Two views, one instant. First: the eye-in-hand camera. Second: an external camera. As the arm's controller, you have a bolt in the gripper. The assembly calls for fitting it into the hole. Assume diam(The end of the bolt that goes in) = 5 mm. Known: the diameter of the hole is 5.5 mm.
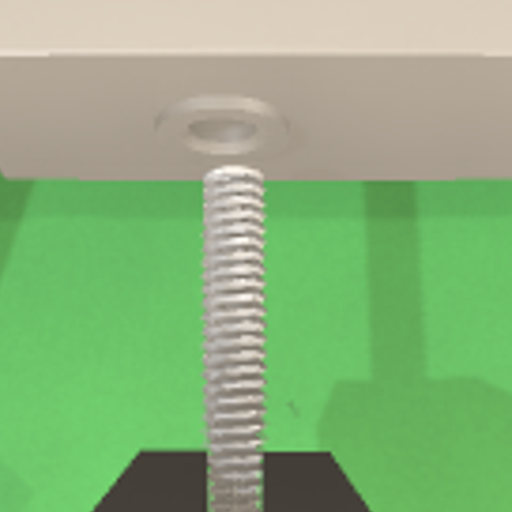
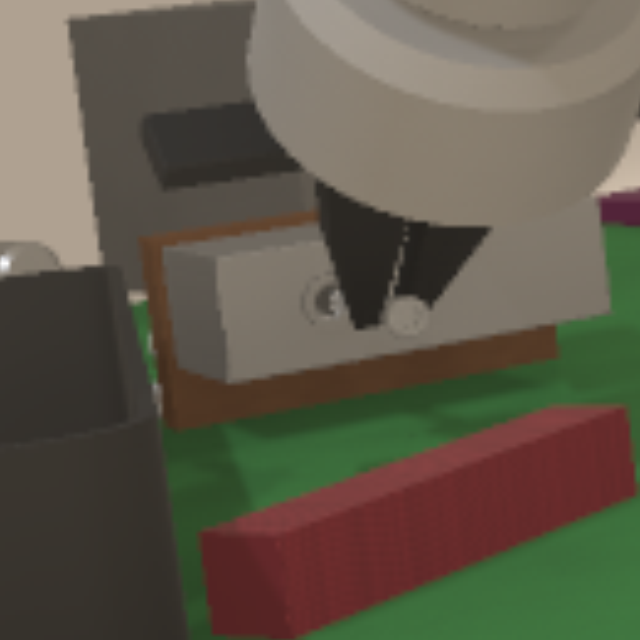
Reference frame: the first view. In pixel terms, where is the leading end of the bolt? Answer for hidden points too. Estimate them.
(233, 176)

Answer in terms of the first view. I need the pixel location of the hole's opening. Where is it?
(222, 137)

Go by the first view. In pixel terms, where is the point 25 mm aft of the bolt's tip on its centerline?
(235, 500)

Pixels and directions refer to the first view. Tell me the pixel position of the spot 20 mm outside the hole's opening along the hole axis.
(218, 385)

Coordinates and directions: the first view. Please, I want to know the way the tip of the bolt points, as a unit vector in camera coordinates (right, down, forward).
[-0.01, -0.90, 0.43]

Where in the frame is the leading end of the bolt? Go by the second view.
(341, 301)

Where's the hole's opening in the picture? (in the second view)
(330, 301)

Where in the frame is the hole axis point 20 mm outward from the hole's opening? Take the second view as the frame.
(366, 309)

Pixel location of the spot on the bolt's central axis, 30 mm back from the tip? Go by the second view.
(398, 314)

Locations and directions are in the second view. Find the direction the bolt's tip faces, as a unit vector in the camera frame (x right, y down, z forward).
[-0.52, -0.06, 0.85]

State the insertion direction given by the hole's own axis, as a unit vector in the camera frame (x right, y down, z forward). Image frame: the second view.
[-0.50, -0.05, 0.86]

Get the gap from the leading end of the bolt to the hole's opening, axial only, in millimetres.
3 mm

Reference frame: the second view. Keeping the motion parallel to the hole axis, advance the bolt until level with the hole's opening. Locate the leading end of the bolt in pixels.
(335, 300)

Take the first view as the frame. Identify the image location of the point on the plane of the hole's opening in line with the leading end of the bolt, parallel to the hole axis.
(234, 136)
